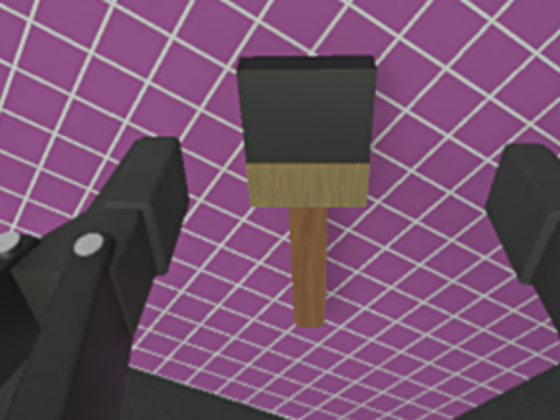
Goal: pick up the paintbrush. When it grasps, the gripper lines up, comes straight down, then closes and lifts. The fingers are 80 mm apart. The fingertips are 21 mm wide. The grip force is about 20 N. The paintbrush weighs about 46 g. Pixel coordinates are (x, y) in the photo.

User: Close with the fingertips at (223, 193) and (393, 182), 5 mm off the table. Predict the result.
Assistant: It's held firmly, and lifts cleanly.
